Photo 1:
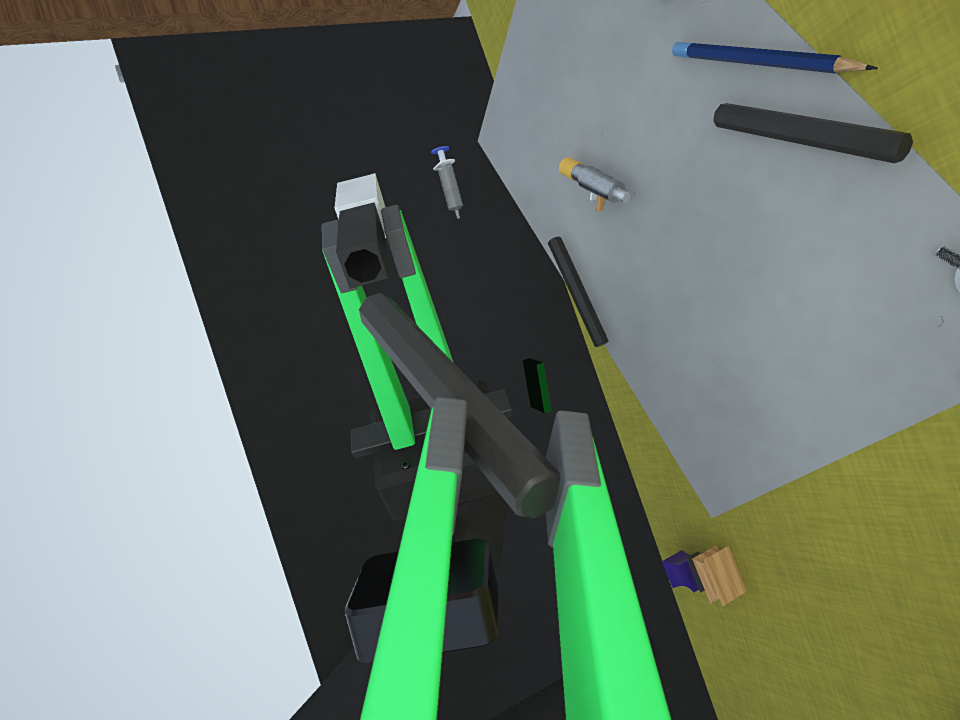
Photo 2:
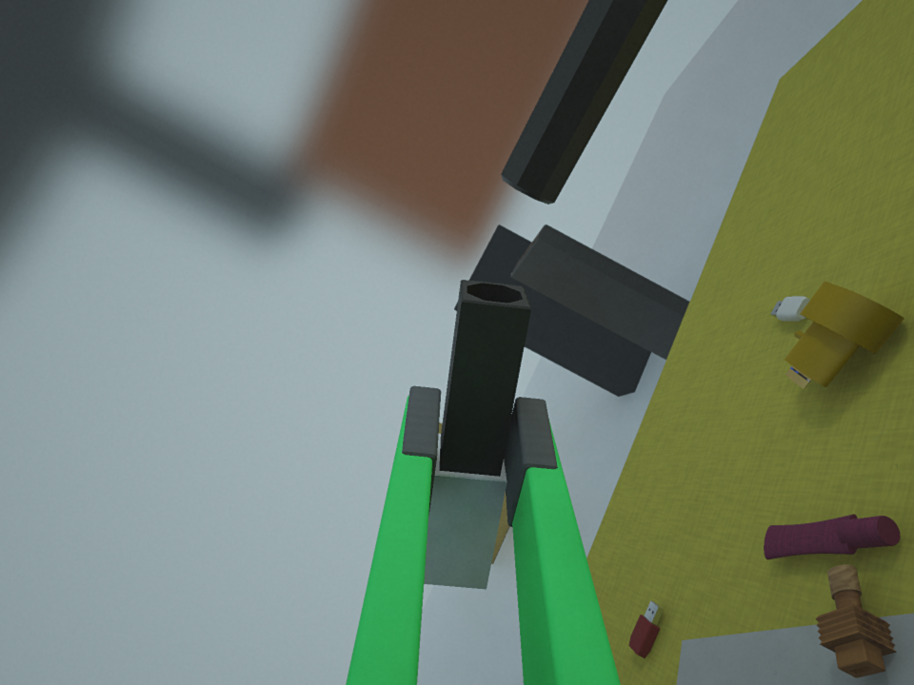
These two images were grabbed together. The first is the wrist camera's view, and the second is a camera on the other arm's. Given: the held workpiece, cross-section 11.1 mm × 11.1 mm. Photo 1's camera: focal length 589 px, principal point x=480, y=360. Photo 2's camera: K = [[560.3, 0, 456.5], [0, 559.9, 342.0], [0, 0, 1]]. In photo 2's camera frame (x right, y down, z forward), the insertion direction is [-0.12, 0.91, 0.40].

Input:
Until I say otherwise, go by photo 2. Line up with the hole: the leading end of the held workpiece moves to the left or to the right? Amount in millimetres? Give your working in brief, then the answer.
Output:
Tip at x=525, y=191, hole at x=494, y=292
Gap along the axis ≈ 22.3 mm
Pushed straight in, it lands at x=507, y=302
Its miss has a component of 14.2 px to the right
Scale that way ≈ 4.82 px/mm
Offset = 14.2 / 4.82 = 2.9 mm
So: Left, 2.9 mm

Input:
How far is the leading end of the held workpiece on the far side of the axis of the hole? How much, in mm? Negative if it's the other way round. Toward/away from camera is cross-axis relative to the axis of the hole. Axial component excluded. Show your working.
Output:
Photo 2: tip at x=525, y=191, hole at x=494, y=292
Photo 1: tip at x=375, y=309, hole at x=363, y=266
Let g be the gap along the axis, d the offset away from photo 2's camera, and s the offset to the right in photo 2
s ≈ 3.0 mm
In photo 2 it looks 19.6 mm out along the axis: 0.95 g + 0.31 d = 19.6
In photo 1 it looks 13.5 mm out along the axis: 0.41 g - 0.9 d - 0.15 s = 13.5
Solving: g = 22.4 mm, d = -5.3 mm
So: -5.3

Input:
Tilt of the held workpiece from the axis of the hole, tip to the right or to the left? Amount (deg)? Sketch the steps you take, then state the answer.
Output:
Tip at x=525, y=191
30 mm back along its center line: x=613, y=26
If it were straight, that would be at x=556, y=7
The difference has a component of 59.9 px to the right
At about 6.07 px/mm, that's 59.9 / 6.07 = 9.9 mm
Its rear end leans asin(9.9 / 30) = 19° that way, so its tip points to the left
So: Left, 19°
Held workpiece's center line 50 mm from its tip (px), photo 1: x=444, y=387
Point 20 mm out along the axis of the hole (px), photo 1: x=363, y=292
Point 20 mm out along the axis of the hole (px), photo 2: x=509, y=197
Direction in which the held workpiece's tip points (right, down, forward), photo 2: [-0.44, 0.81, 0.40]
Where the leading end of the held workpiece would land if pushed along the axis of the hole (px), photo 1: x=374, y=279
